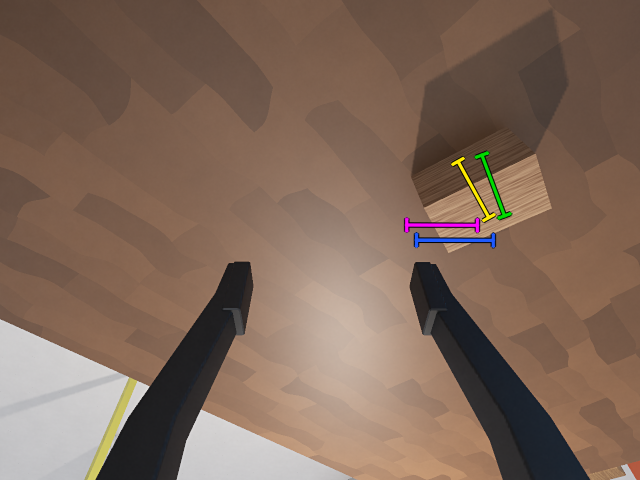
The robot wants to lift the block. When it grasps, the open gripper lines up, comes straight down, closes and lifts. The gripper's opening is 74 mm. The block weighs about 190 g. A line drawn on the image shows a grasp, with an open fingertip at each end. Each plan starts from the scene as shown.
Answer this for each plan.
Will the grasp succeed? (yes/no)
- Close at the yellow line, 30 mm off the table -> yes
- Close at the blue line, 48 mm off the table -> no
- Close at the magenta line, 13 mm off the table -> no
